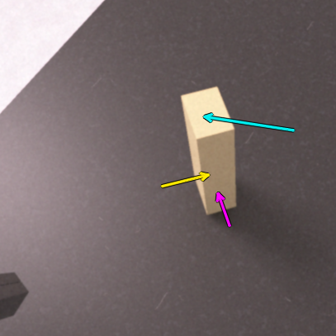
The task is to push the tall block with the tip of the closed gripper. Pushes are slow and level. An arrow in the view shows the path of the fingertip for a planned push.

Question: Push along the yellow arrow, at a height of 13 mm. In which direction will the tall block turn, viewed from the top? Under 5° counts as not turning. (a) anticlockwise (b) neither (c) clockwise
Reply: c
